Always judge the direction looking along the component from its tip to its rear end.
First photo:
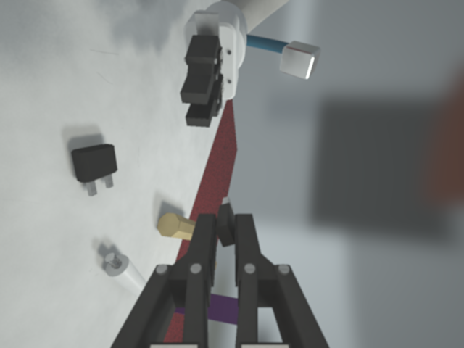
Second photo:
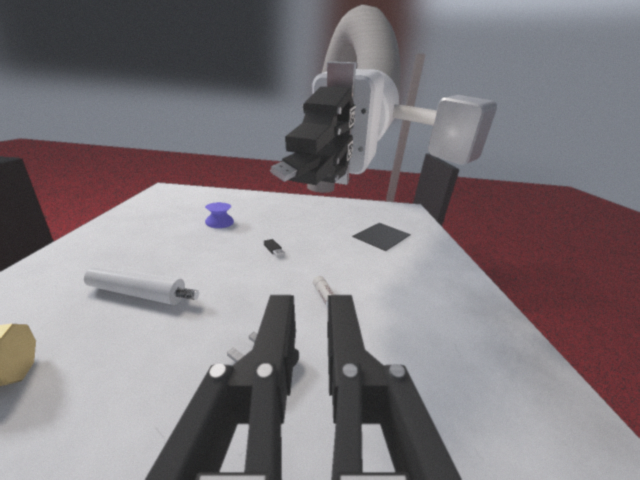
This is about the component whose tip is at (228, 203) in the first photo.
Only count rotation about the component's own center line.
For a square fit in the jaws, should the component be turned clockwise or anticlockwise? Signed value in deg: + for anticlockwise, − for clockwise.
20
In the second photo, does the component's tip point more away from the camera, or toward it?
toward
